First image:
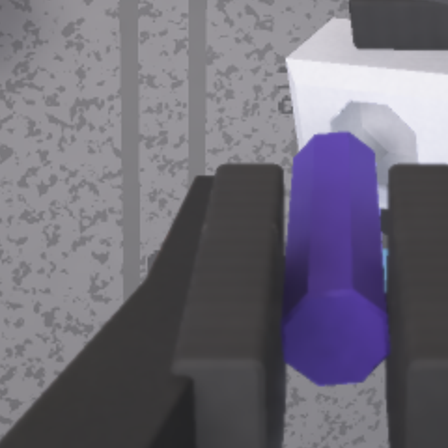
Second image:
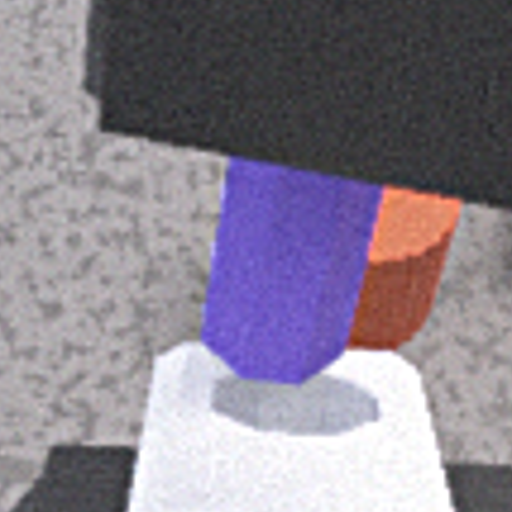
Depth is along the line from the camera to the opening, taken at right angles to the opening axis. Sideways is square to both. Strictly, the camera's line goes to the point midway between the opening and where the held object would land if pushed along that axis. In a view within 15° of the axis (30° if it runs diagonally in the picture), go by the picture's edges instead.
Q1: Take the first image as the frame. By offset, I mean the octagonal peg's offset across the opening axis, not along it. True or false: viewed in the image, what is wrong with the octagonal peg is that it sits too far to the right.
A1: False
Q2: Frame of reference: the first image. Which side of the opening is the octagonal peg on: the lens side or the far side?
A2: the far side
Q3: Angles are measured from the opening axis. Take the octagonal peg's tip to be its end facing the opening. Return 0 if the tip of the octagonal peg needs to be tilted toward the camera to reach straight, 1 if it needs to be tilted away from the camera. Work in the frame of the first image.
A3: 0
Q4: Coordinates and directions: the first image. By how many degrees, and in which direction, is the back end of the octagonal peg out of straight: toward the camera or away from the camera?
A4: 23°, toward the camera
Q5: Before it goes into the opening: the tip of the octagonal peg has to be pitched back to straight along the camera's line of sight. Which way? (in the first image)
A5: Toward the lens
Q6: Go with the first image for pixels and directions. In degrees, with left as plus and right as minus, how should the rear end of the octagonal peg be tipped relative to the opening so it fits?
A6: +16°
